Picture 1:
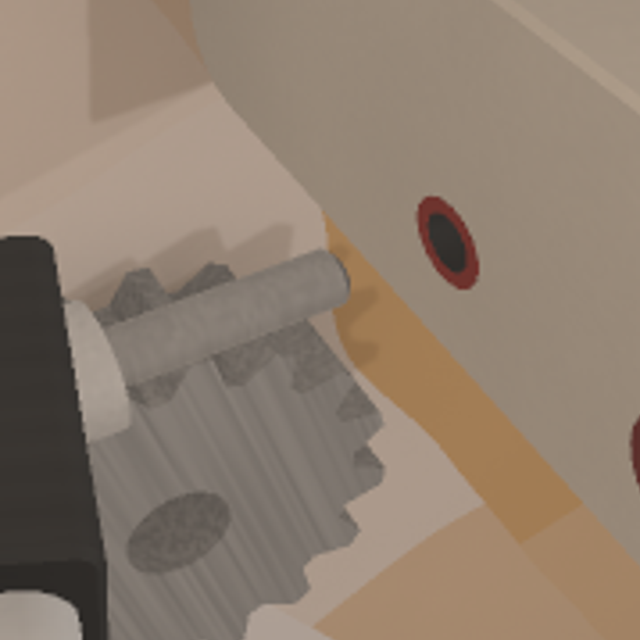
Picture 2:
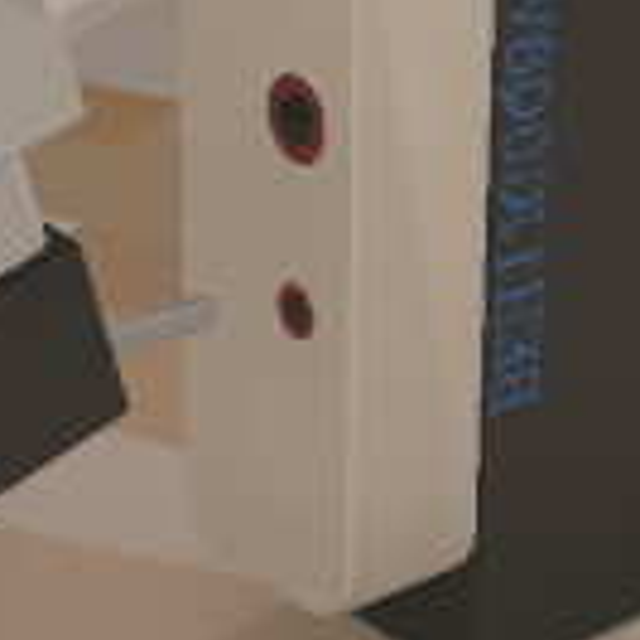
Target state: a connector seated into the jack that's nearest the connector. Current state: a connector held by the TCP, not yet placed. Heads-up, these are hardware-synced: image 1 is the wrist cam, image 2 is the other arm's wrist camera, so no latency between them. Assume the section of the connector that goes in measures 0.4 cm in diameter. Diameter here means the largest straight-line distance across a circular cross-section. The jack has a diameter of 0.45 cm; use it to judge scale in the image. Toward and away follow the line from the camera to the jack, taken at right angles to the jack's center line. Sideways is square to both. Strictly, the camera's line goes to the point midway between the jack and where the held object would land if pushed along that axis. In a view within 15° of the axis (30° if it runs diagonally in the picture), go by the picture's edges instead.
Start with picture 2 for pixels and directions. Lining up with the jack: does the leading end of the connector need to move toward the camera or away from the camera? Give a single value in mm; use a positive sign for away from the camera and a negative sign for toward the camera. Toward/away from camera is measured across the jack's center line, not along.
-1.5
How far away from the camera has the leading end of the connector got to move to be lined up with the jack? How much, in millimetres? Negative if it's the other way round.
-1.5
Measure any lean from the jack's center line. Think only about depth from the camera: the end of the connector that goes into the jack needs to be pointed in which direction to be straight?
Toward the camera
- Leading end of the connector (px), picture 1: (339, 273)
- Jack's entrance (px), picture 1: (447, 242)
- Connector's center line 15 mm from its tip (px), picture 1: (140, 348)
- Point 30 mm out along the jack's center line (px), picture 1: (61, 371)
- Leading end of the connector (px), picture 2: (210, 310)
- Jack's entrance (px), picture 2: (295, 311)
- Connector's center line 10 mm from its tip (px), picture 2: (138, 333)
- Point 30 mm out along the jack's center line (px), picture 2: (74, 381)
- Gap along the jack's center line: 10.1 mm
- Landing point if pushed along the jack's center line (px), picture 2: (281, 288)
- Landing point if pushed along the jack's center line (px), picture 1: (467, 230)
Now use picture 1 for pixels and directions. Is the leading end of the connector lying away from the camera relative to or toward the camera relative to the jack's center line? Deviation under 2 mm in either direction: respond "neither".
Toward
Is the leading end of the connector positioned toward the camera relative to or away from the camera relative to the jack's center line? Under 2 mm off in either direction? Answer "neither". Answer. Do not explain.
Toward
